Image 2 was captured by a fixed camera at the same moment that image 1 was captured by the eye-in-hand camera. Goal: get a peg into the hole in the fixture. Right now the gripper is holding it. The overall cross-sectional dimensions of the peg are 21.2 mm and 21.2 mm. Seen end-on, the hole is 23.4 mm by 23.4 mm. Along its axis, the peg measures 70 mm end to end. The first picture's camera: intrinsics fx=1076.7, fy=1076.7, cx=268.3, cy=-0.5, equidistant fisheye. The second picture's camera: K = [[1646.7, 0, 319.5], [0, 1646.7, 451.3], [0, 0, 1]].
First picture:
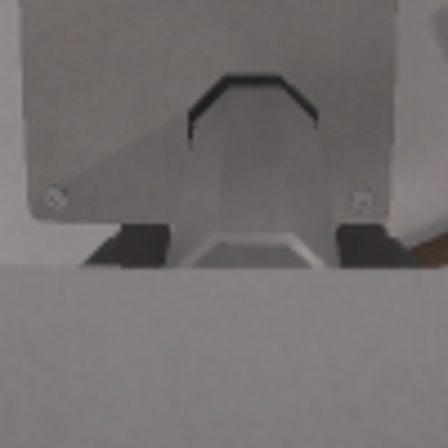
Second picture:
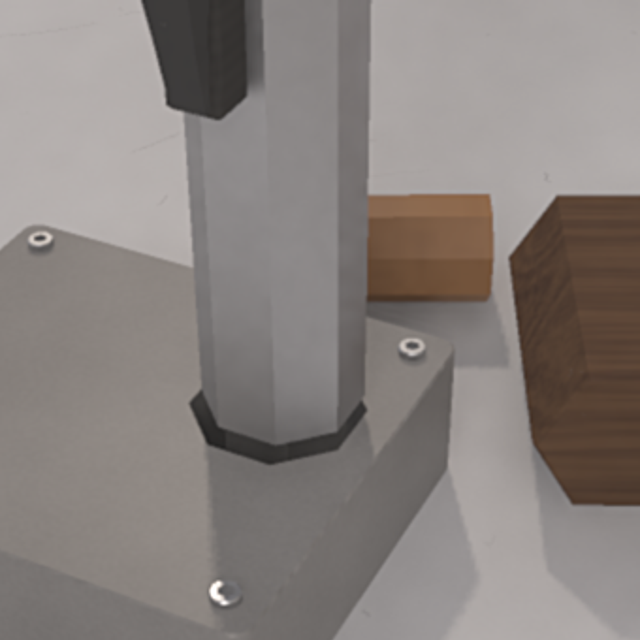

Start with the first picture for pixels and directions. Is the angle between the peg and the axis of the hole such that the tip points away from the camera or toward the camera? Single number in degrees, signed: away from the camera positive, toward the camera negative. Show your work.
Tip at [255, 143]
50 mm back along its center line: [253, 252]
If it were straight, that would be at [254, 252]
The difference has a component of 0.1 px toward the camera
At about 6.83 px/mm, that's 0.1 / 6.83 = 0.0 mm
Its rear end leans asin(0.0 / 50) = 0° that way
Answer: 0
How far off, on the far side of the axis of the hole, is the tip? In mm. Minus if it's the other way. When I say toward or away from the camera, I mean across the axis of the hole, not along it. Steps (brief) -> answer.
The first picture: tip at [255, 143], hole at [252, 137]
The second picture: tip at [283, 397], hole at [278, 406]
Let g be the gap along the axis, d the offset away from the first picture's camera, and s the offset to the right in the first picture
s ≈ 0.5 mm
In the first picture it looks 1.0 mm out along the axis: 0.29 g + 0.96 d = 1.0
In the second picture it looks 1.3 mm out along the axis: 0.78 g - 0.3 d + 0.55 s = 1.3
Solving: g = 1.5 mm, d = 0.6 mm
Answer: 0.6
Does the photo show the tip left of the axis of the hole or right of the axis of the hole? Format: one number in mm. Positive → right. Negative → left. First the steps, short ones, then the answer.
Tip at [255, 143], hole at [252, 137]
Gap along the axis ≈ 1.5 mm
Pushed straight in, it lands at [255, 141]
Its miss has a component of 2.7 px right
Scale that way ≈ 5.58 px/mm
Offset = 2.7 / 5.58 = 0.5 mm
Answer: 0.5
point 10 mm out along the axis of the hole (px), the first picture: [252, 154]
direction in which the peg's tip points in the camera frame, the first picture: [-0.01, -0.16, 0.99]
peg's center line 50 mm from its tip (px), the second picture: [275, 72]
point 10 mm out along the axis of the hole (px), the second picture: [276, 349]
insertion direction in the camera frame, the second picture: [0.00, 0.76, 0.65]
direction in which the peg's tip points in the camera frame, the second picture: [0.01, 0.76, 0.65]
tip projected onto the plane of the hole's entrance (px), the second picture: [283, 405]
